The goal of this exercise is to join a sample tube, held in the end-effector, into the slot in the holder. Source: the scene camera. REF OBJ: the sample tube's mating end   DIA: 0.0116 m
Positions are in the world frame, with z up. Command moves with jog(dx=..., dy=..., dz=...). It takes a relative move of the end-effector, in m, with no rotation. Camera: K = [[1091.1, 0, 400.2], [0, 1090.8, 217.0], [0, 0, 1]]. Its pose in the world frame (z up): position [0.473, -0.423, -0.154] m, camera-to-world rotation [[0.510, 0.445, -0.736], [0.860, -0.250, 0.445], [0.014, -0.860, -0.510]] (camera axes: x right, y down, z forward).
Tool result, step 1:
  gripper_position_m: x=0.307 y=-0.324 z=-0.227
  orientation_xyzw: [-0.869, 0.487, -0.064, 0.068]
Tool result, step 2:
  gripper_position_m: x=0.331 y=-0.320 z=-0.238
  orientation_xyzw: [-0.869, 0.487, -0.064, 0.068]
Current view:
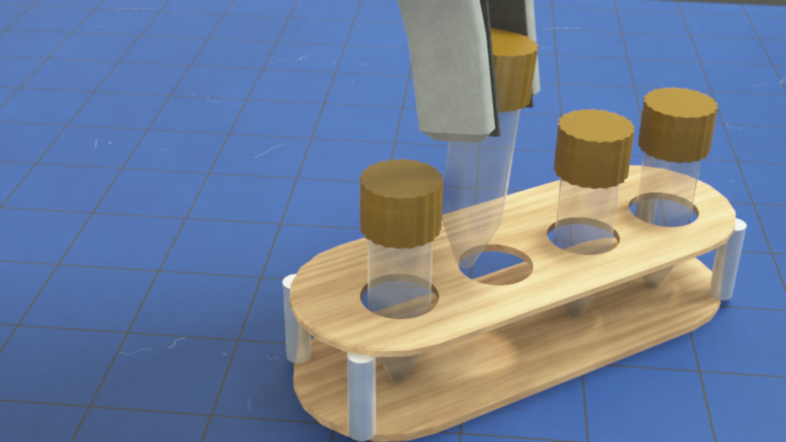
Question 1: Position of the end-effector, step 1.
x=0.307 y=-0.324 z=-0.227

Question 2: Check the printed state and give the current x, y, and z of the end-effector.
x=0.331 y=-0.320 z=-0.238

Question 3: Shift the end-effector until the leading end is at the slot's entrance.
jog(dx=-0.001, dy=0.008, dz=-0.003)

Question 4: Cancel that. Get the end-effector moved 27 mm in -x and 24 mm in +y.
jog(dx=-0.027, dy=0.024, dz=0.000)
